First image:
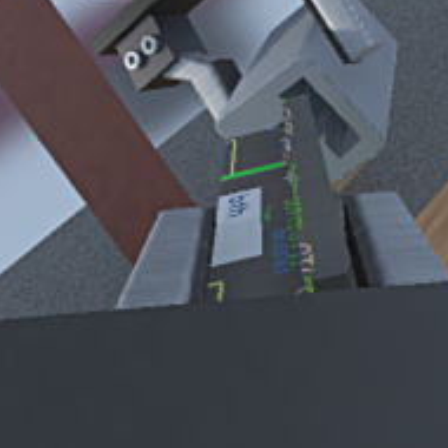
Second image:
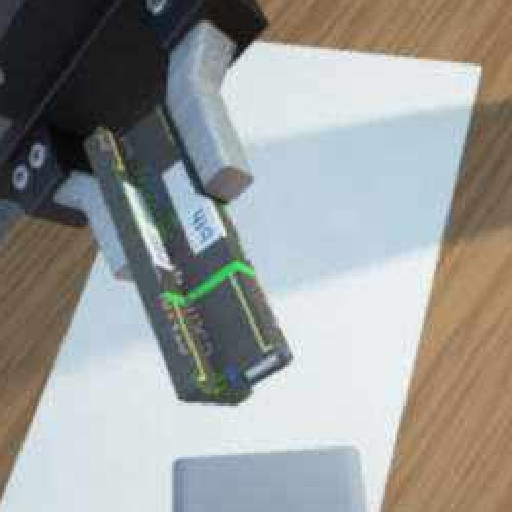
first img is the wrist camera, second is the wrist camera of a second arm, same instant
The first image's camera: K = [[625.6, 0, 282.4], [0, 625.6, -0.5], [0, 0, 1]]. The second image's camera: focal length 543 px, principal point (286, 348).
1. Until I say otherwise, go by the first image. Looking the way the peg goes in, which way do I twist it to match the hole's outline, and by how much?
Counterclockwise, 30°

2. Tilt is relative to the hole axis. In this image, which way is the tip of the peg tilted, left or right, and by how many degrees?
Left, 10 degrees

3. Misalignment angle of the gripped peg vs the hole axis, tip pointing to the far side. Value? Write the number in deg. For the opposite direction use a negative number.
16

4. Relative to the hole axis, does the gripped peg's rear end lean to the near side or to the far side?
near side

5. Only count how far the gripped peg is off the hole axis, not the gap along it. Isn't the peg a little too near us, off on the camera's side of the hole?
Yes

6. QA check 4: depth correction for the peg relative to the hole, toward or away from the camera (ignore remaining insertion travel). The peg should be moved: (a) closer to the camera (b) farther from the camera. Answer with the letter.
b
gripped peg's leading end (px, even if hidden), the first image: (274, 143)
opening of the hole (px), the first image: (301, 133)
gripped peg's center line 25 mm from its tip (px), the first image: (277, 197)
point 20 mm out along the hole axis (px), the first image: (283, 184)
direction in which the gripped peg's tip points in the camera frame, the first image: [-0.04, -0.15, 0.99]
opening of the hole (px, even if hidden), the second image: (260, 463)
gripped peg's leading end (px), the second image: (247, 384)
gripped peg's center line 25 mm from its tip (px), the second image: (202, 276)
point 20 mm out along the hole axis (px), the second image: (255, 365)
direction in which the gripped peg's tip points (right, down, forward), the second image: [0.39, 0.86, -0.32]
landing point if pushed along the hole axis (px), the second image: (251, 459)
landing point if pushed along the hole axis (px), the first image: (287, 110)

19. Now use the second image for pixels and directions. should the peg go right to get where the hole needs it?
yes
